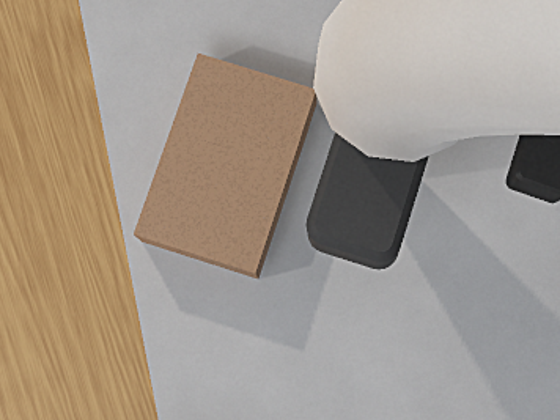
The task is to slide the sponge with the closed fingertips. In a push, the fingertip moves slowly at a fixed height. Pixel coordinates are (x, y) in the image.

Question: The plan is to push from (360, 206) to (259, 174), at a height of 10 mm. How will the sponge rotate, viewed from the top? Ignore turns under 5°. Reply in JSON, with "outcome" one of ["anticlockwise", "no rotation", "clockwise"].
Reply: {"outcome": "no rotation"}
